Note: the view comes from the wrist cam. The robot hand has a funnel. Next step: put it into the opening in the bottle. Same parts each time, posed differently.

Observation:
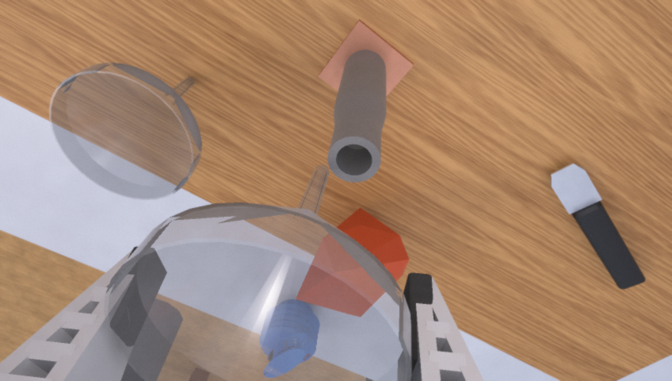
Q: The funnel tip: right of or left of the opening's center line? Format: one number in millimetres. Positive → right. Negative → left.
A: -10.3

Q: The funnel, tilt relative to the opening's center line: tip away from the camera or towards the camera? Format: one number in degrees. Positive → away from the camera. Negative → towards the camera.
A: +1

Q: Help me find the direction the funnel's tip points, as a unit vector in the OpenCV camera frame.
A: [0.15, -0.54, 0.83]

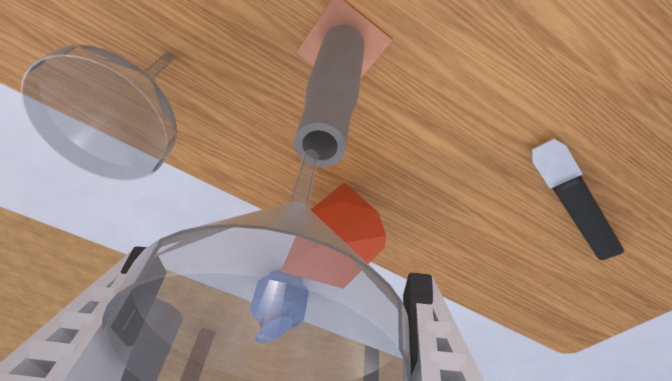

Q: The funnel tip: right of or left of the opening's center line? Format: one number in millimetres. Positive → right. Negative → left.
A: -2.2

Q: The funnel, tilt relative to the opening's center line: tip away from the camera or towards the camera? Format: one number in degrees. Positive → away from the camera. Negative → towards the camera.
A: 0

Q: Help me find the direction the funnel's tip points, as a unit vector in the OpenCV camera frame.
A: [0.10, -0.64, 0.76]

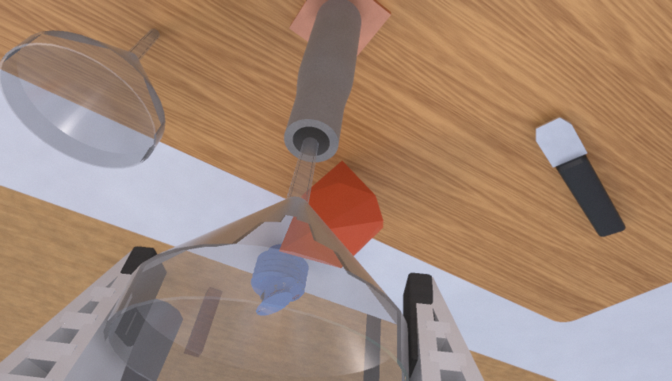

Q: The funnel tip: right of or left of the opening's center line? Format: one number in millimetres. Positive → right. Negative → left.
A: 0.0

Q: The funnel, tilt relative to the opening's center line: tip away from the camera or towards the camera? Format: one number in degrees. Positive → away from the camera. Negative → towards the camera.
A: 0

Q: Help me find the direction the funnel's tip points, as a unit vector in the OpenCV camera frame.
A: [0.10, -0.72, 0.69]

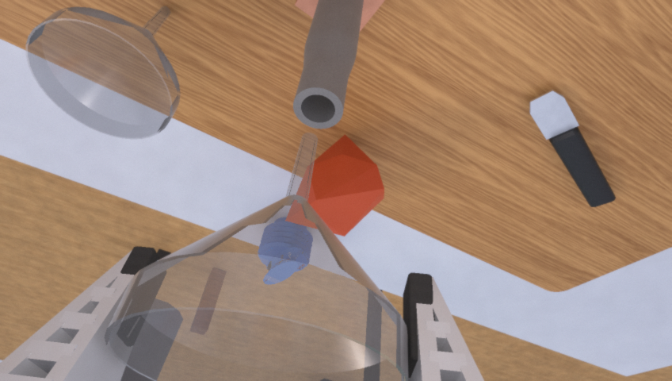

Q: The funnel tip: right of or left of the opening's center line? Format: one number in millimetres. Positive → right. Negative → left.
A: -0.6

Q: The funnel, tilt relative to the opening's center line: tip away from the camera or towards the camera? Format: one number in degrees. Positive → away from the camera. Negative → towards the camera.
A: 0

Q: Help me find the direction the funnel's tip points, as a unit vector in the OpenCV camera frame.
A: [0.10, -0.75, 0.66]

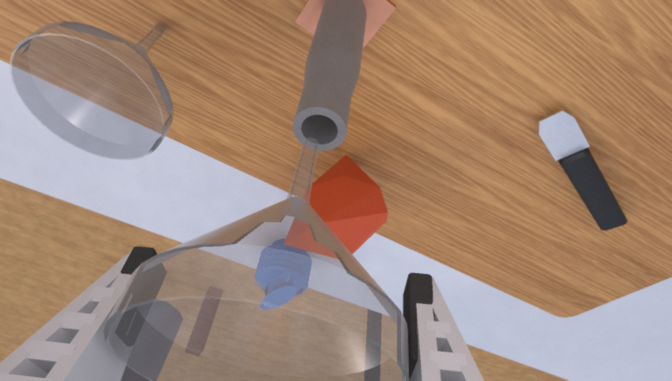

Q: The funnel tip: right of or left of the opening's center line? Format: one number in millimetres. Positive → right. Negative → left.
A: -1.8

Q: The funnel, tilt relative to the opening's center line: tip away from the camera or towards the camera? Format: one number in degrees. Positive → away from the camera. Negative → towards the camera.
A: 0

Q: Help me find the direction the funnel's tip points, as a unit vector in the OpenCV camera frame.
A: [0.10, -0.72, 0.69]

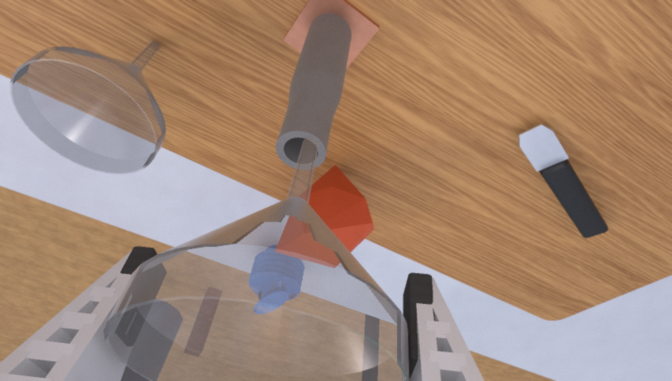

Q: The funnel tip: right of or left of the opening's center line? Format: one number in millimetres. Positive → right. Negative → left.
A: +2.7

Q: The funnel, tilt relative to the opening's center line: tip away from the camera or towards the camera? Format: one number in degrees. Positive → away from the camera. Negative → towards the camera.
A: 0

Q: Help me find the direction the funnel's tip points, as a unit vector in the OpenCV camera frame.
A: [0.10, -0.72, 0.69]

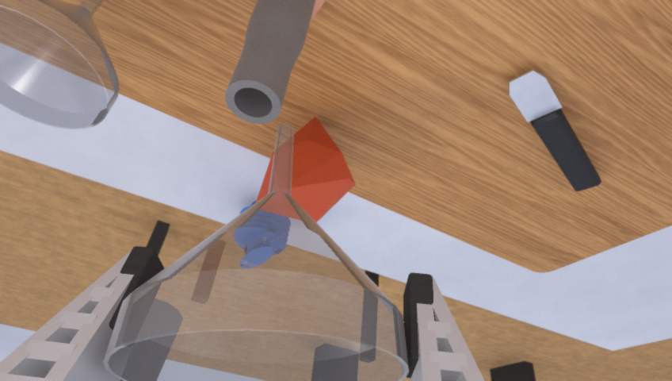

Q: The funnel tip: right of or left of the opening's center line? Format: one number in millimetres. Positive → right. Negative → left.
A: +12.3

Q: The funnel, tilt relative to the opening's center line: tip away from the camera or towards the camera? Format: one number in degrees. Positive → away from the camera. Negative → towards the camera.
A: +2

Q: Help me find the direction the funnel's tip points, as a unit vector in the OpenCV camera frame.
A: [-0.01, -0.80, 0.60]

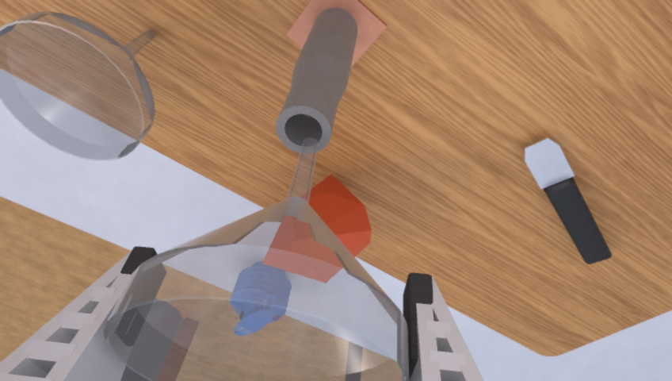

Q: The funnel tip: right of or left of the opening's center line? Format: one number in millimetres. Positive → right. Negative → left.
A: +3.5

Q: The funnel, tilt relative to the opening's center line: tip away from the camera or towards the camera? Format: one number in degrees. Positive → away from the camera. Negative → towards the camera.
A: -5

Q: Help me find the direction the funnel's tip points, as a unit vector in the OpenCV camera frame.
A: [0.10, -0.72, 0.69]
